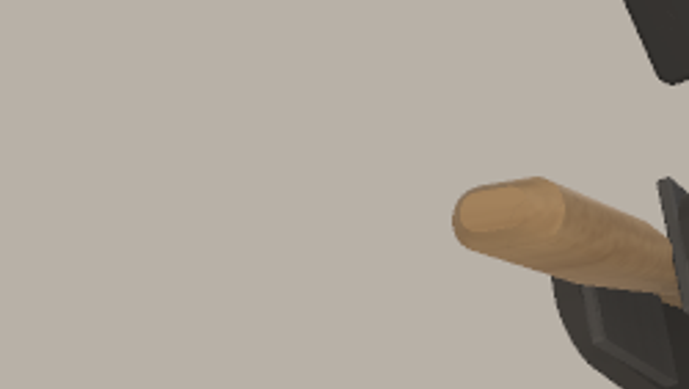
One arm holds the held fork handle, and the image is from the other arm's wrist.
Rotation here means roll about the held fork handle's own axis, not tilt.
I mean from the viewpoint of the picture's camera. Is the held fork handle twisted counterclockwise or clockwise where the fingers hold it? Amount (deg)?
Clockwise, 10.6°
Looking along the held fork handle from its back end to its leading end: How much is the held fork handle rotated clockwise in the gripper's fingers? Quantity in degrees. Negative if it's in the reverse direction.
-10.6
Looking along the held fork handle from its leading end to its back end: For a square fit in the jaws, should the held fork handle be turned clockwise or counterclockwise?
Counterclockwise
